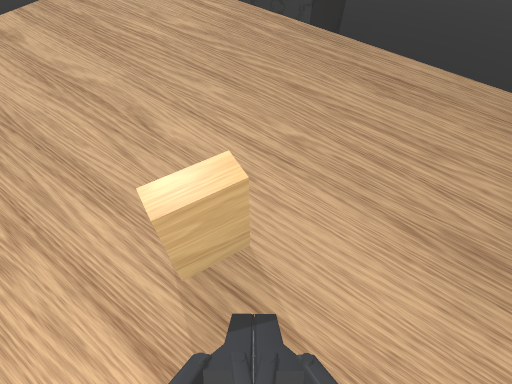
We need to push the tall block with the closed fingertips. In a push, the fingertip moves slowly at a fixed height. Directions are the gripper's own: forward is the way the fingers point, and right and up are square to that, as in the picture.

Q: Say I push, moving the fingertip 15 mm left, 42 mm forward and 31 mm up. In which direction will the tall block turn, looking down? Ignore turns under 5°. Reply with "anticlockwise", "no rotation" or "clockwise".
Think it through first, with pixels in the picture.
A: The push goes from [253, 330] to [229, 236].
In the picture, it goes mostly up.
The center of mass is at [203, 222]. Projected to the push's height, it's at [208, 242].
The push's line passes right of the center of mass.
Pushing up, right of the center of mass, turns it counterclockwise.
Answer: anticlockwise
